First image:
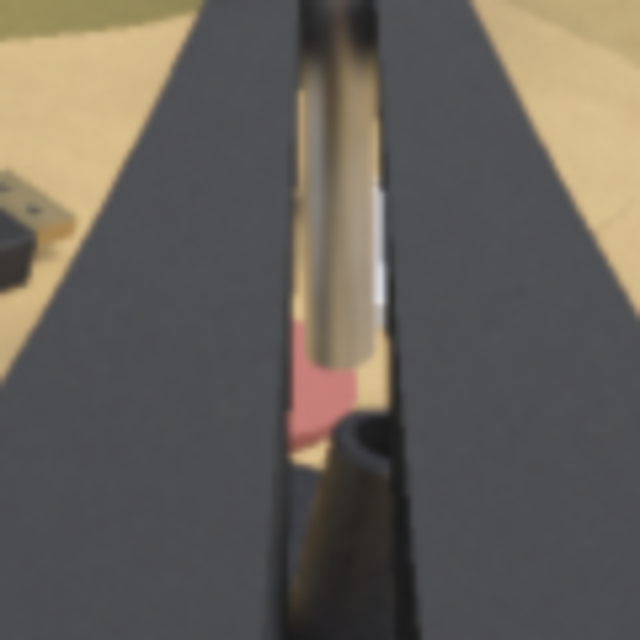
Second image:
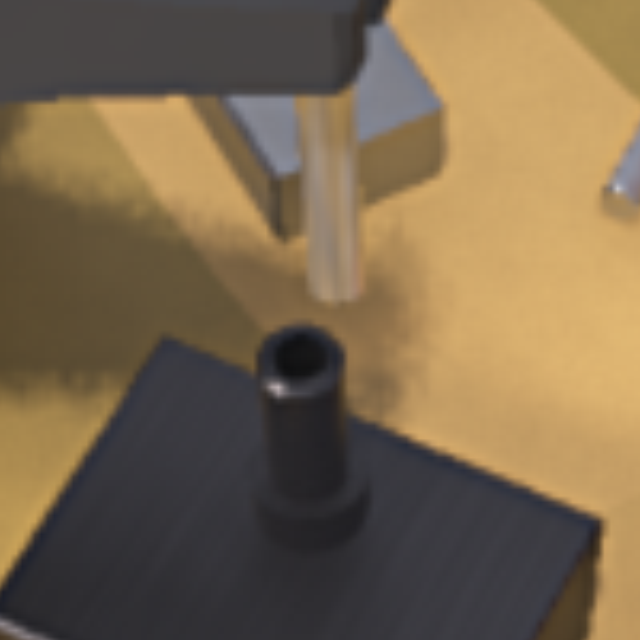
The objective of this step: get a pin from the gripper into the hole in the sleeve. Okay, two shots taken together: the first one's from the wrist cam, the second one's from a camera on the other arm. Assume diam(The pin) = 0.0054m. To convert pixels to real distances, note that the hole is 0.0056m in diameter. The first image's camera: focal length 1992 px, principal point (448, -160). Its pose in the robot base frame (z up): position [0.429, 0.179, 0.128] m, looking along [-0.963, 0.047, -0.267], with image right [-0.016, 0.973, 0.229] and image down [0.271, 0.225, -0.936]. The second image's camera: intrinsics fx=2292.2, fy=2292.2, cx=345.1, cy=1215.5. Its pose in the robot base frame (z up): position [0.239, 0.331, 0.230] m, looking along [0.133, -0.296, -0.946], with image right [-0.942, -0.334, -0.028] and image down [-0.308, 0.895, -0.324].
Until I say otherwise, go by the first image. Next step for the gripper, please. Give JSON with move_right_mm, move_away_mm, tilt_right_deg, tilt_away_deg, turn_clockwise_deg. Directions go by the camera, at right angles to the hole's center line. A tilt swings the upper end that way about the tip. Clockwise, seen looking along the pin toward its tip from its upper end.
{"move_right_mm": 5.2, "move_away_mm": -1.8, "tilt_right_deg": 12, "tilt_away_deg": 7, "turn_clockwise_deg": 0}
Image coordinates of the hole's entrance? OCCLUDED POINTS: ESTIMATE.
(389, 438)
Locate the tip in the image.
(339, 352)
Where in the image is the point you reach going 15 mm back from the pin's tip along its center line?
(338, 179)
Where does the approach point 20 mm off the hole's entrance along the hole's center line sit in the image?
(451, 199)
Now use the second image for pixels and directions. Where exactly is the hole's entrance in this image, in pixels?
(300, 357)
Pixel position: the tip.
(337, 288)
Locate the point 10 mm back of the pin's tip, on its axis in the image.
(331, 193)
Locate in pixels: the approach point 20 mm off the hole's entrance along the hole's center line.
(290, 205)
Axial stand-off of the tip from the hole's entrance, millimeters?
4.8 mm
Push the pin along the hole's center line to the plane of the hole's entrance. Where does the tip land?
(338, 323)
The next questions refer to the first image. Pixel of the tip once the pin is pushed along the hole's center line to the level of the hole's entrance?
(326, 407)
